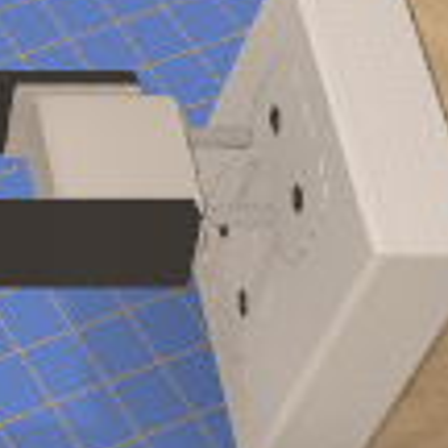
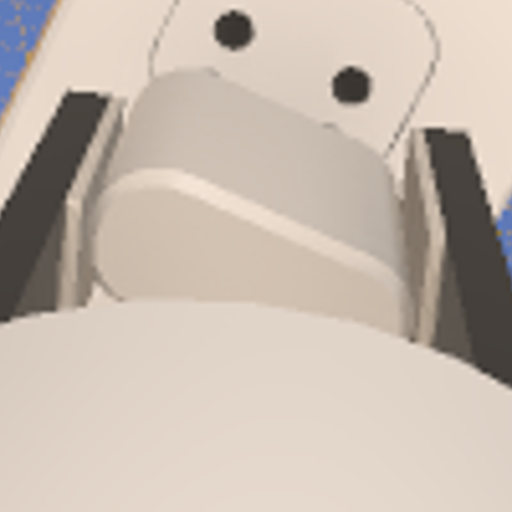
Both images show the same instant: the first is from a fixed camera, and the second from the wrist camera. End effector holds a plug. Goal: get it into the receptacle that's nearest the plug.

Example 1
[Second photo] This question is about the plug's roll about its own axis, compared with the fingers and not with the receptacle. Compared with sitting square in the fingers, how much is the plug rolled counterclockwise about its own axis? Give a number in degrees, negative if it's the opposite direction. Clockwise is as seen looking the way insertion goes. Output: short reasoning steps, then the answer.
Across its tip, its midline runs from (194, 75) to (340, 142)
Square in the fingers, that would run from (187, 100) to (348, 117)
So it's rolled about 20° clockwise
=> -20

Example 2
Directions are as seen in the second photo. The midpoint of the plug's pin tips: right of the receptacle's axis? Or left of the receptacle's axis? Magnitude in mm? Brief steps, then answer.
Tip at (267, 108), receptacle at (293, 58)
Gap along the axis ≈ 3.0 mm
Pushed straight in, it lands at (268, 100)
Its miss has a component of 21.0 px left
Scale that way ≈ 6.88 px/mm
Offset = 21.0 / 6.88 = 3.1 mm
=> 3.1 mm left

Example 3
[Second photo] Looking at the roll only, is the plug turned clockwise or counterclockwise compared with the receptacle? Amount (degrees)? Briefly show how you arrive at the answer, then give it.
Across its tip, its midline runs from (194, 75) to (340, 142)
Matched to the receptacle, that would run from (194, 74) to (340, 142)
So it's rolled about 1° counterclockwise
=> 1° counterclockwise

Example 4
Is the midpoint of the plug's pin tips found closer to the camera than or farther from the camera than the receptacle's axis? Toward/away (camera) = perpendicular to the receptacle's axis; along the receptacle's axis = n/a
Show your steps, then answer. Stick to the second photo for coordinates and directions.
The second photo: tip at (267, 108), receptacle at (293, 58)
The first photo: tip at (261, 176), receptacle at (286, 158)
Let g be the gap along the axis, d the offset away from the second photo's camera, and s the offset to the right in the second photo
s ≈ -3.0 mm
In the second photo it looks 7.2 mm out along the axis: 0.36 g + 0.93 d + 0.02 s = 7.2
In the first photo it looks 5.0 mm out along the axis: 0.94 g + 0.2 d - 0.29 s = 5.0
Solving: g = 3.0 mm, d = 6.7 mm
=> farther

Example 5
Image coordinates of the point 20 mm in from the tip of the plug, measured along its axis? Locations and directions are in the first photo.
(165, 176)

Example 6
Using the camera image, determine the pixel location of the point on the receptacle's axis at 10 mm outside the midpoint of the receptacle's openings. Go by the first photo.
(237, 158)

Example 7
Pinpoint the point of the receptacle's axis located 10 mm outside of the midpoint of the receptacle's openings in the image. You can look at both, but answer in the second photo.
(291, 85)

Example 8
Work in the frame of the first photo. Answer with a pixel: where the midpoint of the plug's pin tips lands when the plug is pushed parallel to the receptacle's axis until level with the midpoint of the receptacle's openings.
(275, 176)
